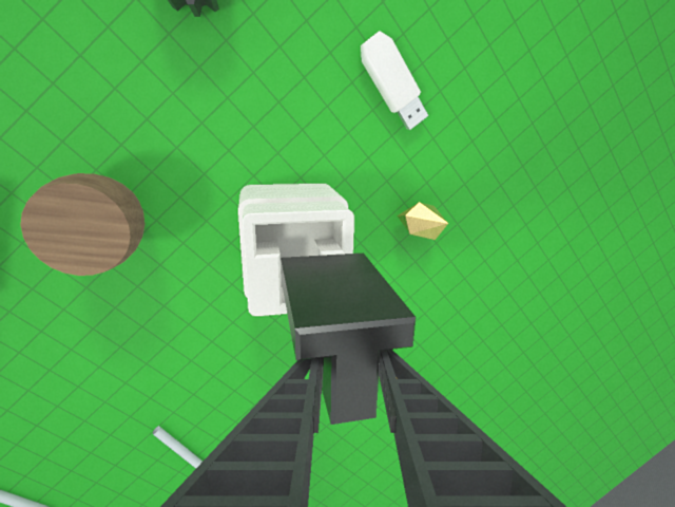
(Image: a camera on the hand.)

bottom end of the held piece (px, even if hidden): (322, 292)
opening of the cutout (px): (300, 264)
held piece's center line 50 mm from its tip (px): (353, 368)
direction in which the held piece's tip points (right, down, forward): [-0.21, -0.34, 0.92]
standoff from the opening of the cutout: 1.24 cm
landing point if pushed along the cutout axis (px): (317, 279)
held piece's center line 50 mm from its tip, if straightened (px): (353, 368)
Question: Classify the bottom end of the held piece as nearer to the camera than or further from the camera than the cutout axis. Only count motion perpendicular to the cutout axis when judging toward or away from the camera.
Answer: further
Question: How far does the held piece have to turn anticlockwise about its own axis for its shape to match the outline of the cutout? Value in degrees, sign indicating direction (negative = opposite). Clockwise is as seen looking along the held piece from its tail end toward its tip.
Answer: 0
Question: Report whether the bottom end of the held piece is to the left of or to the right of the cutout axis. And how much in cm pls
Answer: right, 0.42 cm
